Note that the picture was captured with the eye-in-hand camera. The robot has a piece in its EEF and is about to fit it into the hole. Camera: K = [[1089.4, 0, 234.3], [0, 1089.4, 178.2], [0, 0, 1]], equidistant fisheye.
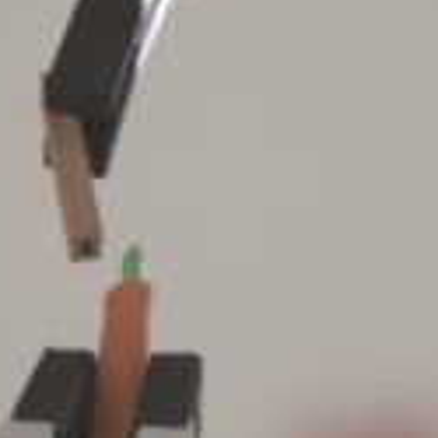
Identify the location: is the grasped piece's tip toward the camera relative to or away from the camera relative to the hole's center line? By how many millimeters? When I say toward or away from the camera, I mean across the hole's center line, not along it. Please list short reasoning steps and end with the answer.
Leading end at [132, 252], hole at [86, 247]
Gap along the axis ≈ 8.0 mm
Pushed straight in, it lands at [123, 215]
Its miss has a component of 23.6 px toward the camera
Scale that way ≈ 3.35 px/mm
Offset = 23.6 / 3.35 = 7.0 mm
So: toward, 7.0 mm

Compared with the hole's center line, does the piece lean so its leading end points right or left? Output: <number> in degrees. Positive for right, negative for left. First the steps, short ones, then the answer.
Leading end at [132, 252]
30 mm back along its center line: [118, 412]
If it were straight, that would be at [172, 409]
The difference has a component of 52.9 px left
At about 6.53 px/mm, that's 52.9 / 6.53 = 8.1 mm
Its tail end leans asin(8.1 / 30) = 16° that way, so its leading end points right
So: 16
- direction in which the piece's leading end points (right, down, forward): [0.02, -0.77, 0.63]
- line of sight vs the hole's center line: 55°
